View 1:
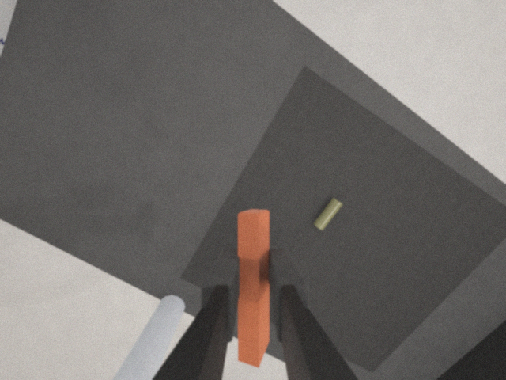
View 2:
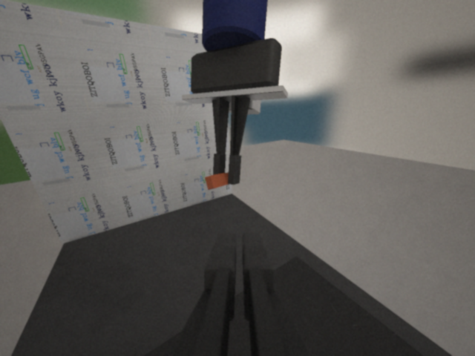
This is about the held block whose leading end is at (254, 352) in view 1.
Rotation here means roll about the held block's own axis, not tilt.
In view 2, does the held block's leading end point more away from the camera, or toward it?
Toward

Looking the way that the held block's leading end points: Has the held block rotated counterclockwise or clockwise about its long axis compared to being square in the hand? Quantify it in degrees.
Clockwise, 20.4 deg

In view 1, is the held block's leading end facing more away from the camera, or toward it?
Away
